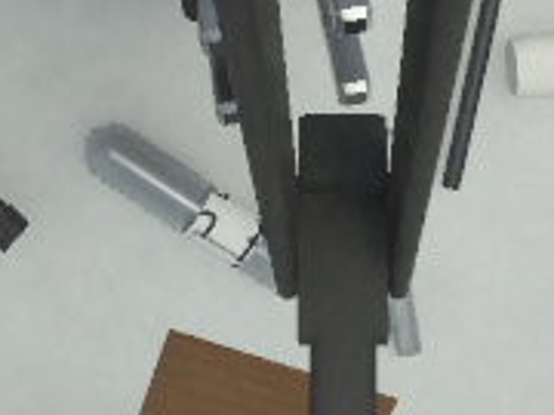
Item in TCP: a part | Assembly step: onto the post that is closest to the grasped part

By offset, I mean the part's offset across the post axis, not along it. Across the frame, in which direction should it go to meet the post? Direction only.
right
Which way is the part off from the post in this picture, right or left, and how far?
Left, 3 mm
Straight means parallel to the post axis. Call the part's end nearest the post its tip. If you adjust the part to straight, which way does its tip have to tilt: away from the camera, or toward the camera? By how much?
Away from the camera, 7 degrees
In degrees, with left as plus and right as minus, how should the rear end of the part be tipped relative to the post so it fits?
-11°
